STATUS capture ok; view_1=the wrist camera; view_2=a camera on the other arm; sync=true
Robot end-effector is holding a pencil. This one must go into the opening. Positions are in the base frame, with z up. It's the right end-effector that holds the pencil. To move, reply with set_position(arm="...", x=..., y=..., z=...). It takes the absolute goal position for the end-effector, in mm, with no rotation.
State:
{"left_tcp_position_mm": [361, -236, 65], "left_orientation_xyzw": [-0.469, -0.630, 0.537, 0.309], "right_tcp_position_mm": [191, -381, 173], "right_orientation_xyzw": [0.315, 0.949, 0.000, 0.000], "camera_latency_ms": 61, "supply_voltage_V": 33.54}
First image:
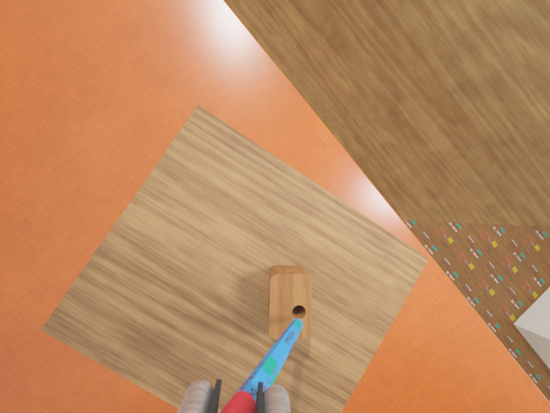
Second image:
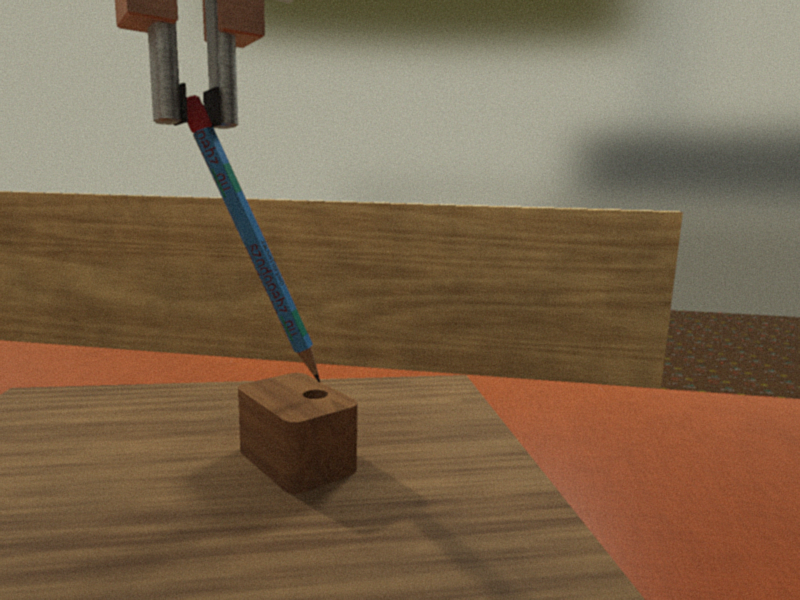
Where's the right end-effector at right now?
[191, -381, 173]
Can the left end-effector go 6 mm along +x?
set_position(arm="left", x=367, y=-236, z=65)
